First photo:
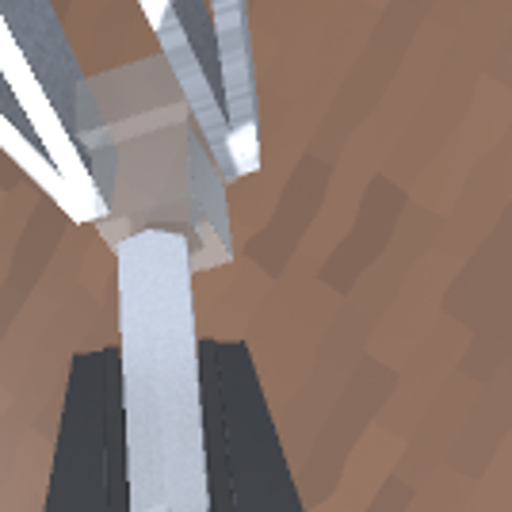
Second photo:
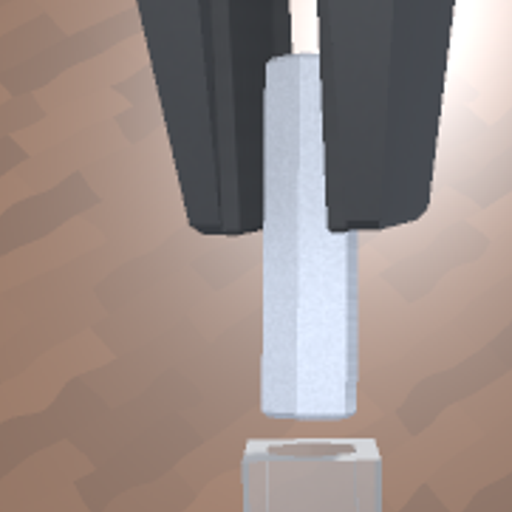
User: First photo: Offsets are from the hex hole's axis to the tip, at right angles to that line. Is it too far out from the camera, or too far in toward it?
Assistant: Too far in toward the camera, 4.2 mm.
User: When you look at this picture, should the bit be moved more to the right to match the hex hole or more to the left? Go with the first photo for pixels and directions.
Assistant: right
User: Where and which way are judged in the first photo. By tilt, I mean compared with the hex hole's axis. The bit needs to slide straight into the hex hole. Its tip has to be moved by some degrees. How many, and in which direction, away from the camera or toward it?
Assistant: 5 degrees, away from the camera.
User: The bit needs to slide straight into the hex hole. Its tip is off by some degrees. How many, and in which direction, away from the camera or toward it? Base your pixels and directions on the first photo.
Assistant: 5 degrees, toward the camera.
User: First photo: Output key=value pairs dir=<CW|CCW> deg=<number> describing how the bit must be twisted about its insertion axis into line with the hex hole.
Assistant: dir=CCW deg=15
